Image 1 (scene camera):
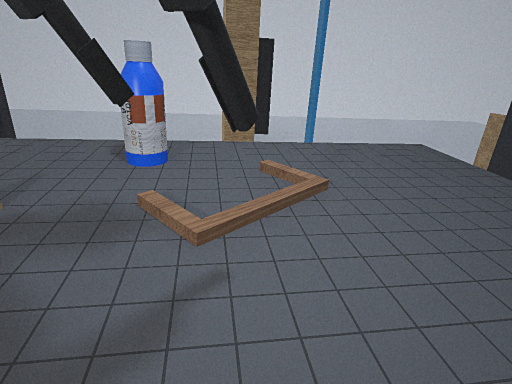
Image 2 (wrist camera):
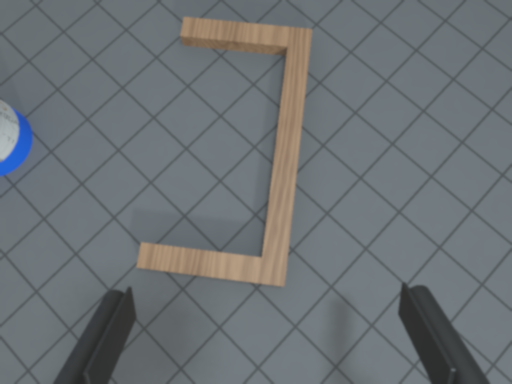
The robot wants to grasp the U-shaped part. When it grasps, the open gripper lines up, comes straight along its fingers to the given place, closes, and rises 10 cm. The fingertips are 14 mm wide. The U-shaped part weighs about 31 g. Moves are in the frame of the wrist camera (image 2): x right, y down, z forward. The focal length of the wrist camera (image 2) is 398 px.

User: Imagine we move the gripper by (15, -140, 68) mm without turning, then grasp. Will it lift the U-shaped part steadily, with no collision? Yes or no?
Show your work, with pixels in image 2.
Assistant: Open fingertips: (200, 10) and (382, 4)
Their height above the table: 58 mm
Way in: clear.
Between the pads: nothing. They close 53 mm short of it.
Answer: No
